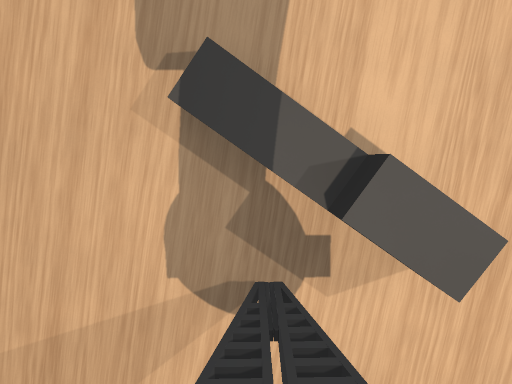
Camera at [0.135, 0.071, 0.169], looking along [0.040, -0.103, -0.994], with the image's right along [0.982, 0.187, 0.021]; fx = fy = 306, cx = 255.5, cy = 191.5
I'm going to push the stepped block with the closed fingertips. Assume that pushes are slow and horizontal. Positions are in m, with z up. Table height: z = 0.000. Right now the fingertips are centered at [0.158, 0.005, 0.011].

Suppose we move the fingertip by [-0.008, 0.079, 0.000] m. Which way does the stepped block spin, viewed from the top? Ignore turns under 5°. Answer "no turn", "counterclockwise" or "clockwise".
clockwise

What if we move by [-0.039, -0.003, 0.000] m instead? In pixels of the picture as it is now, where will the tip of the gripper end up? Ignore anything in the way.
[196, 279]

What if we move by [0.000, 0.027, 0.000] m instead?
[278, 238]

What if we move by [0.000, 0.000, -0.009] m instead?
[267, 280]
